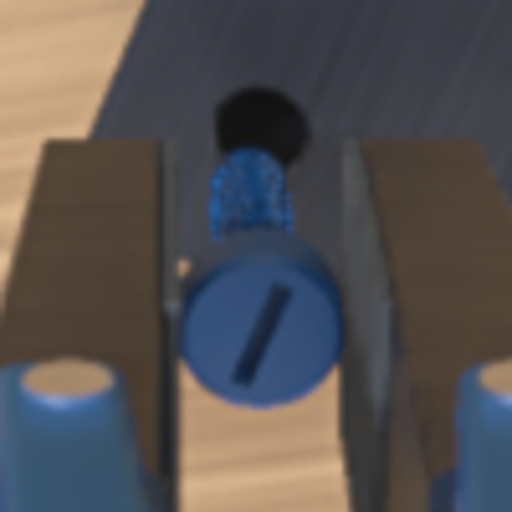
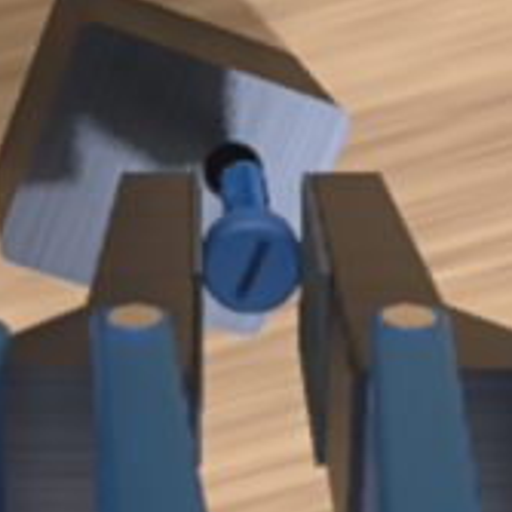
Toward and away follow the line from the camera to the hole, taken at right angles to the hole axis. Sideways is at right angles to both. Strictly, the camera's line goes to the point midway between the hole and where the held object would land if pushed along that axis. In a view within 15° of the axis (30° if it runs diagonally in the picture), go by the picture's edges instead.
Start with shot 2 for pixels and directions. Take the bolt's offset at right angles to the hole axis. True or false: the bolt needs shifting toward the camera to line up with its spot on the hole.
False
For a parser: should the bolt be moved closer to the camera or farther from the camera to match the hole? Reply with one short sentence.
It should be moved farther from the camera.
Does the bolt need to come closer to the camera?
No.
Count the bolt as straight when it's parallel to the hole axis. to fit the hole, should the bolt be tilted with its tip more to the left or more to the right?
left
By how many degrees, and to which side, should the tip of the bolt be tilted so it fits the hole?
8° to the left
